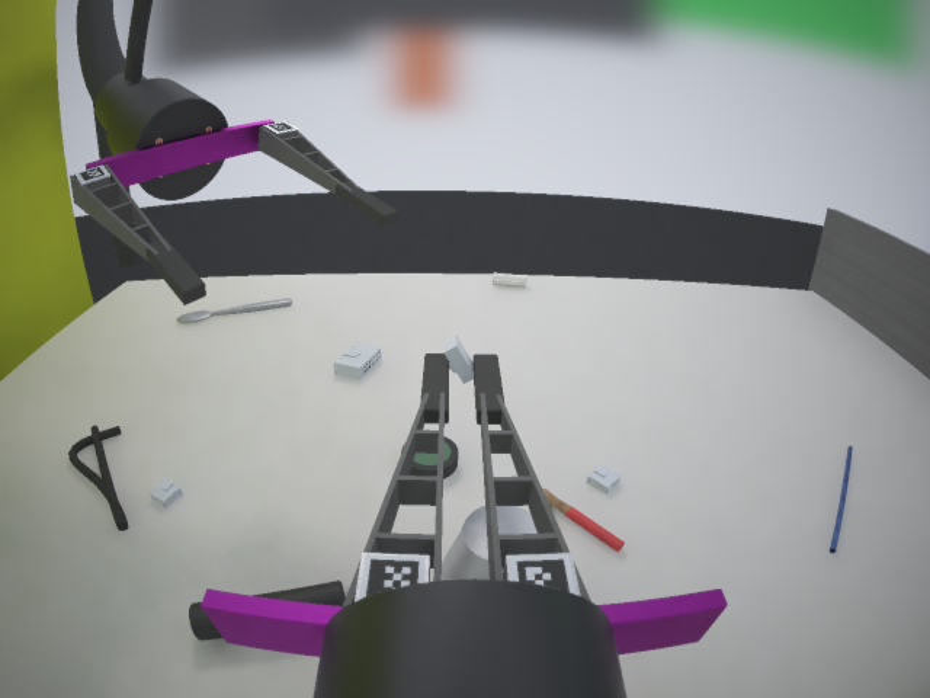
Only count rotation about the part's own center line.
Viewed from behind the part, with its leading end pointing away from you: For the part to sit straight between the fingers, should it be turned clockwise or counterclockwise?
clockwise
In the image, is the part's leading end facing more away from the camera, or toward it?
away
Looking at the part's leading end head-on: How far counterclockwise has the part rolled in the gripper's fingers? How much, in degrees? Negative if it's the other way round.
-31
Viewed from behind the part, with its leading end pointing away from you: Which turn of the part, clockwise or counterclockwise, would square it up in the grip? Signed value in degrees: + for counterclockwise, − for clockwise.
-31
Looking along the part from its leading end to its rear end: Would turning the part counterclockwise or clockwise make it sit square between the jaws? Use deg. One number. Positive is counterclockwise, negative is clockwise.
31
